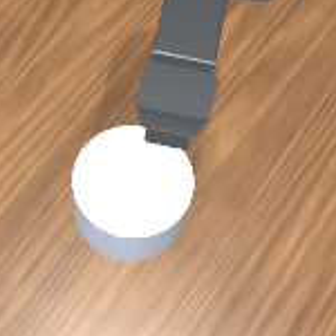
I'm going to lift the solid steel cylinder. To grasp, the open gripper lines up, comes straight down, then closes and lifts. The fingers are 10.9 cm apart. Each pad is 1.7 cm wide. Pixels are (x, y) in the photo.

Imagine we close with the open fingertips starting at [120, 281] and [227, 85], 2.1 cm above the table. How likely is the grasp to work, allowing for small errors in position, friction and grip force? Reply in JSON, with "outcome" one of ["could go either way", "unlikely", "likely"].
{"outcome": "could go either way"}
